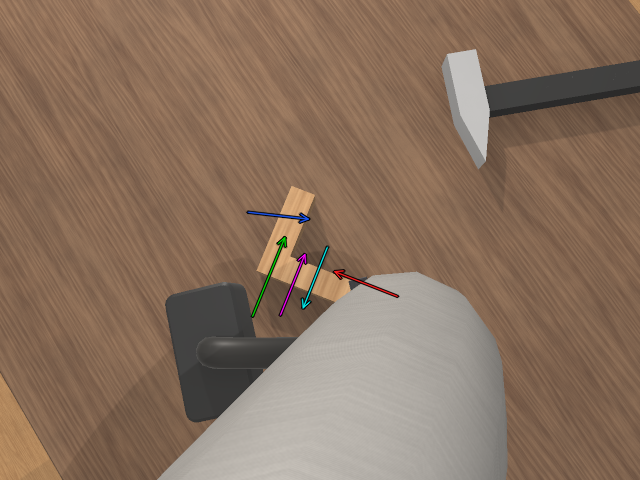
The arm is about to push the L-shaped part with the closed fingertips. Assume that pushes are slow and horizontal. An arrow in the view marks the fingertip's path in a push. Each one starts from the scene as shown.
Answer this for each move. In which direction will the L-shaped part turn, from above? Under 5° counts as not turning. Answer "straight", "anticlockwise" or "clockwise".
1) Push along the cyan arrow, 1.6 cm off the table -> clockwise
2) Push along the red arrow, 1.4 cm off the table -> straight
